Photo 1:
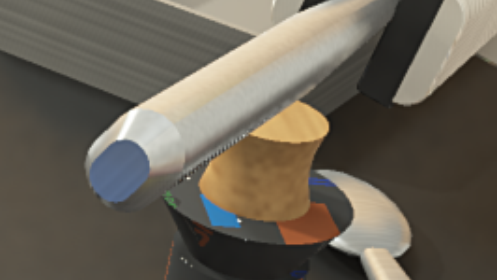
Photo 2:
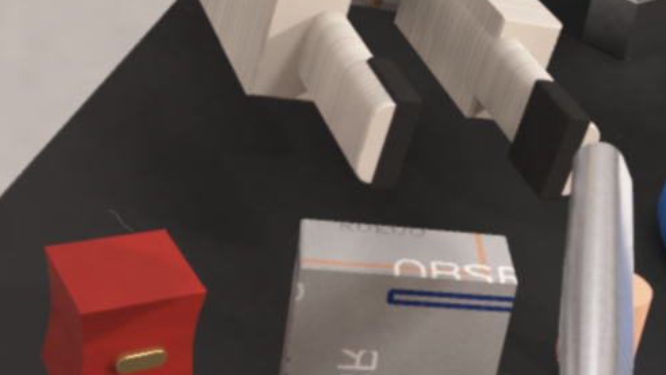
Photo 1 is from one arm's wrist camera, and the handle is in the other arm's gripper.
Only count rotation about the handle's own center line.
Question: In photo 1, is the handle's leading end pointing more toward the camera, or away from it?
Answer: Toward
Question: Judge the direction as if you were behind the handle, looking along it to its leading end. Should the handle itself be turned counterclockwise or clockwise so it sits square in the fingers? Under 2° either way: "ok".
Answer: Clockwise
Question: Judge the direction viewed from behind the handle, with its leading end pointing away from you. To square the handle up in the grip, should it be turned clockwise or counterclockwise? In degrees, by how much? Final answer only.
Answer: 20° clockwise
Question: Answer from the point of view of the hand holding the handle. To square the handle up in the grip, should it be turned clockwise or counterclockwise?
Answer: Clockwise
